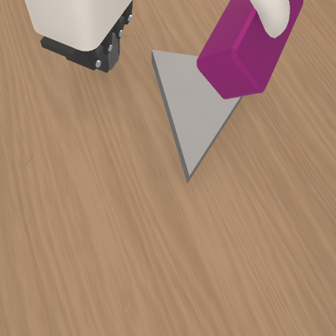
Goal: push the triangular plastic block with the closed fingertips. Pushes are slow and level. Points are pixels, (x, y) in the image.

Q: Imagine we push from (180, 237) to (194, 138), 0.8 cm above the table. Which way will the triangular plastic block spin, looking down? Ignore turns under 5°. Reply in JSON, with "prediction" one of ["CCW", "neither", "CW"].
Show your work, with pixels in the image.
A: In the image, it goes mostly up.
The center of mass is at (199, 97).
The push's line passes through the center of mass.
Pushing up, through the center of mass, slides it with almost no turn.
Answer: {"prediction": "neither"}
